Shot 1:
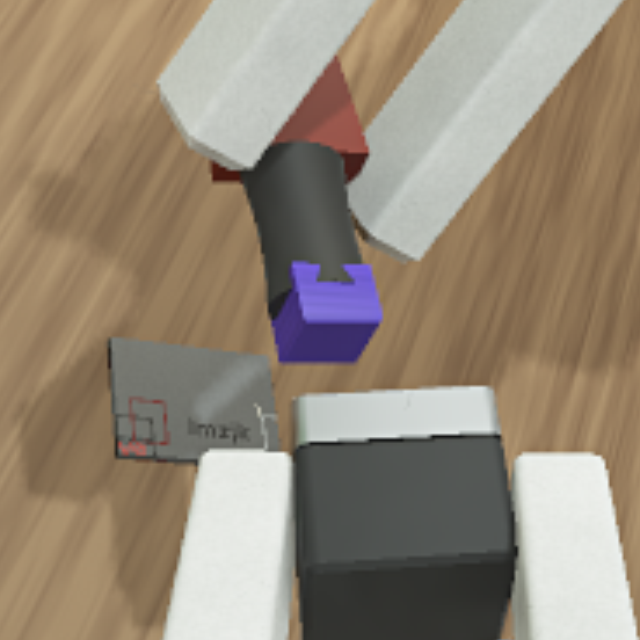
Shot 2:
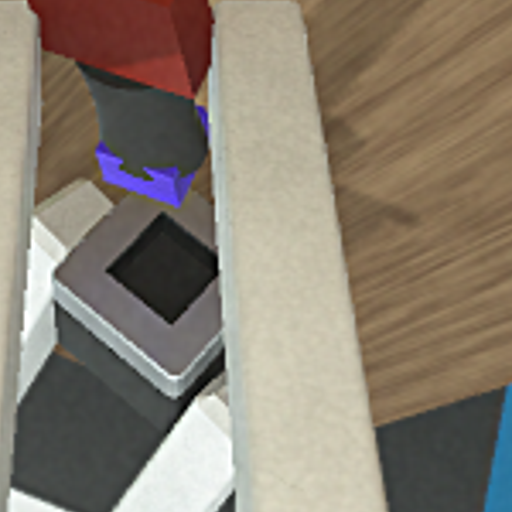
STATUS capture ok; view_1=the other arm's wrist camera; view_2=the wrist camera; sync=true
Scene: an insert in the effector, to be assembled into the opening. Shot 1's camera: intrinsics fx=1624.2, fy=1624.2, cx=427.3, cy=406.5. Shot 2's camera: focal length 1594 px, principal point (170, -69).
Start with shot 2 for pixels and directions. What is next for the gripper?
Tilt the insert's rear end 8° right, pivoting on its leading end. Roll it 16° clockwise, as seen from its rear end. Move the insert 1.8 mm right and 6.8 mm to the near side. Then push it straight in.
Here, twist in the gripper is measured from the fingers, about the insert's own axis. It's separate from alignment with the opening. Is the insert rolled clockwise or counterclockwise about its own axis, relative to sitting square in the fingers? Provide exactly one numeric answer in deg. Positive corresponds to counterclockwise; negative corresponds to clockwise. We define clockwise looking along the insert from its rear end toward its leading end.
-25
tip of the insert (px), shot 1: (331, 343)
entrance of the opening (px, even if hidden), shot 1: (388, 443)
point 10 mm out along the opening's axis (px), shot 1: (380, 378)
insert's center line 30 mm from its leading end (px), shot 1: (291, 165)
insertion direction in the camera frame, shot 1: [0.11, 0.83, -0.54]
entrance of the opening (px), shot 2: (167, 267)
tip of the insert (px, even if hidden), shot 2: (159, 161)
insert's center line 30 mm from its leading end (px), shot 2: (129, 45)
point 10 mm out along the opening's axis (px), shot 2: (168, 236)
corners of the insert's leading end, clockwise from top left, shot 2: (141, 118), (210, 141), (178, 206), (108, 181)
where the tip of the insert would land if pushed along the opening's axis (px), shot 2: (157, 223)
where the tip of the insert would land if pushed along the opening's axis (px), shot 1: (343, 463)
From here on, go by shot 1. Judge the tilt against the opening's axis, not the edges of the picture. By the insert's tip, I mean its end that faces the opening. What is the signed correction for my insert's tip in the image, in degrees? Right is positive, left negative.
-6°
